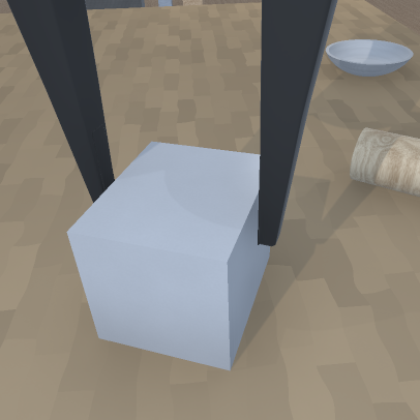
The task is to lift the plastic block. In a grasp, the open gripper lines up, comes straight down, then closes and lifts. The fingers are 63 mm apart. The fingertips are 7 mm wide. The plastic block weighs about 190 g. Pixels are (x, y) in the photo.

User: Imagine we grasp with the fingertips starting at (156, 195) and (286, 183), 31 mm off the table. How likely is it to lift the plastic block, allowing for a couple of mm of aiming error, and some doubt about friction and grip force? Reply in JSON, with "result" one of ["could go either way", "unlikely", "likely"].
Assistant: {"result": "unlikely"}
